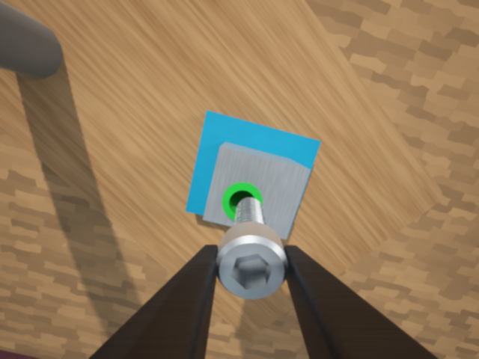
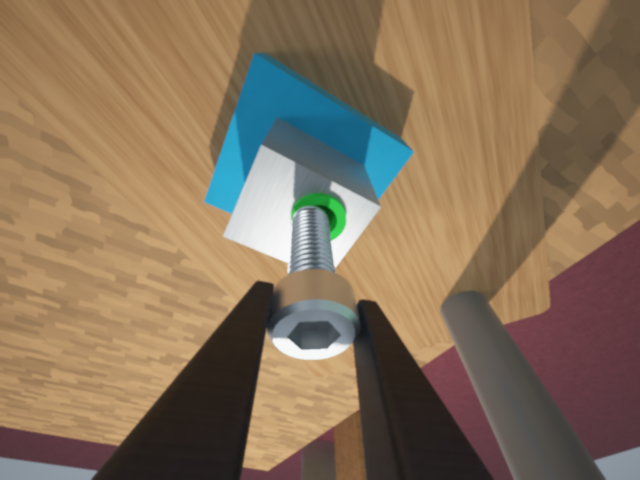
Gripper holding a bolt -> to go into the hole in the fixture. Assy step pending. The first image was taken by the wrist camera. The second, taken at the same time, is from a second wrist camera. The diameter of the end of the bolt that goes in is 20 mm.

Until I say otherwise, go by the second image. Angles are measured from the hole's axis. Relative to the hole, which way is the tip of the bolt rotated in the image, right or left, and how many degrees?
Left, 2 degrees
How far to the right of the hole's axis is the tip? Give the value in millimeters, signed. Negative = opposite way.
-4.6
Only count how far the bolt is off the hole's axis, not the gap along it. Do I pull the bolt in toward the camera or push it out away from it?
Push it out away from the camera, 3.8 mm.
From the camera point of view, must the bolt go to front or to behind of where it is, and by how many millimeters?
To behind, 3.8 mm
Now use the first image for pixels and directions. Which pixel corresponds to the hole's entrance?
[242, 203]
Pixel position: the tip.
[249, 209]
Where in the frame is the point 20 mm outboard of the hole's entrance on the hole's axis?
[242, 213]
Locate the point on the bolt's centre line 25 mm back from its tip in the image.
[250, 223]
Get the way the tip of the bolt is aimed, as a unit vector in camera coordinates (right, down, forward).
[0.04, -0.23, 0.97]
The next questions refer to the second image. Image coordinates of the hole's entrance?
[318, 221]
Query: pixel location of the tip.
[310, 221]
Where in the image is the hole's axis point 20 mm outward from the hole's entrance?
[318, 242]
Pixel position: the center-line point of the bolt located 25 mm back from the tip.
[311, 250]
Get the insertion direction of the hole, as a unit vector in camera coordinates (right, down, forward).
[-0.01, -0.58, 0.81]
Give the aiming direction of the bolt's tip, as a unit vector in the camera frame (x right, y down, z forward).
[-0.05, -0.59, 0.81]
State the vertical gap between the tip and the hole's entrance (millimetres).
6.1
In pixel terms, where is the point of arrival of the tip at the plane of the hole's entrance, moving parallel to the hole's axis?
[310, 215]
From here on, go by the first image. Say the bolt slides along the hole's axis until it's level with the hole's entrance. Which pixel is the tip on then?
[249, 206]
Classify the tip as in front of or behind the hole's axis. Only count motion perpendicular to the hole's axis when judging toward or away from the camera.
behind
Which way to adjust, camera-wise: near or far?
Near.
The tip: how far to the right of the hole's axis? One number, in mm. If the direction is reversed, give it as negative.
+5.0
